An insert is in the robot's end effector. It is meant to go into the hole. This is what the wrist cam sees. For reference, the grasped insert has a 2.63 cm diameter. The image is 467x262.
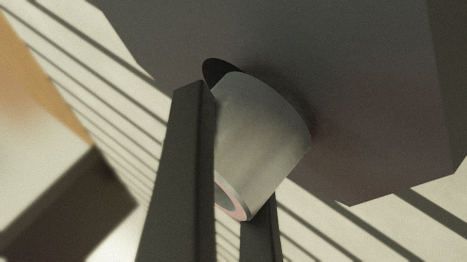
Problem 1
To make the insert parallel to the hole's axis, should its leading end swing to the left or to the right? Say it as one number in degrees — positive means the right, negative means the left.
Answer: 1
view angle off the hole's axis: 67°
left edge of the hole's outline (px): (202, 62)
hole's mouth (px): (240, 98)
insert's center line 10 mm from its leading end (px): (238, 143)
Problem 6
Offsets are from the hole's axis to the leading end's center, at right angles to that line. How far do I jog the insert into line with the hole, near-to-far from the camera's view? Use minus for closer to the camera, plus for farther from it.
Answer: +9 mm
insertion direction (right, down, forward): [0.64, -0.69, 0.33]
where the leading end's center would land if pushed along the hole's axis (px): (271, 106)
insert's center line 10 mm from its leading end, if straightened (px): (238, 143)
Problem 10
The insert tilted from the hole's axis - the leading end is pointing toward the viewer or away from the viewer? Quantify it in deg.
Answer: 1° toward
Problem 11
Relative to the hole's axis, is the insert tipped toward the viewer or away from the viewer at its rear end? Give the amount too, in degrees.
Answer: 1° away
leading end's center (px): (265, 113)
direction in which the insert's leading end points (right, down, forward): [0.64, -0.70, 0.32]
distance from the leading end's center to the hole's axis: 1.2 cm
